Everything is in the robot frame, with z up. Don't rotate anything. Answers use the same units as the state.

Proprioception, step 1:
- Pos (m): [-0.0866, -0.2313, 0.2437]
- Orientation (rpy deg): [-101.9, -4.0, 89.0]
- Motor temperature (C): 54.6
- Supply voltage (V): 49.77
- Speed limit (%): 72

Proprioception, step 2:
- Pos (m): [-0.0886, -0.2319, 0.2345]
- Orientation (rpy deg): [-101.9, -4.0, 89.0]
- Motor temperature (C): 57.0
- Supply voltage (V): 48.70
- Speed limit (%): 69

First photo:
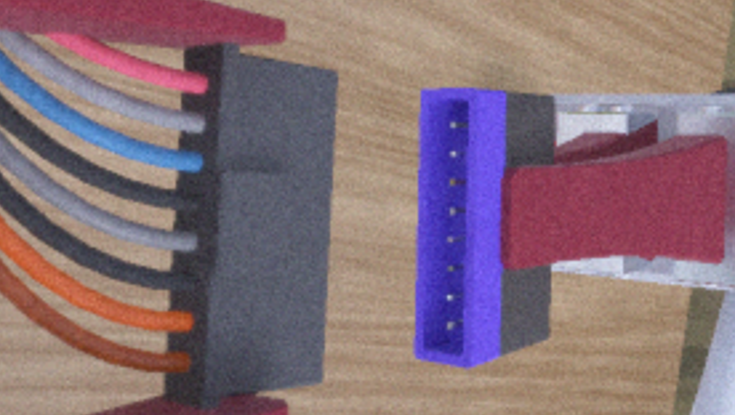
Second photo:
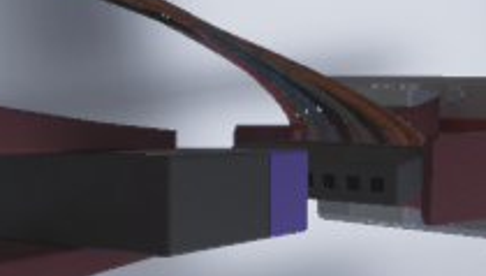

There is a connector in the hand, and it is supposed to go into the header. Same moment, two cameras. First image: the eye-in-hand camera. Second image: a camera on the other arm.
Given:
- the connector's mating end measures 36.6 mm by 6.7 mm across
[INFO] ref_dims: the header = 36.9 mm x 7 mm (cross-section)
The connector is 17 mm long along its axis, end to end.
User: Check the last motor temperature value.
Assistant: 57.0 C
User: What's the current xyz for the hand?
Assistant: [-0.0886, -0.2319, 0.2345]
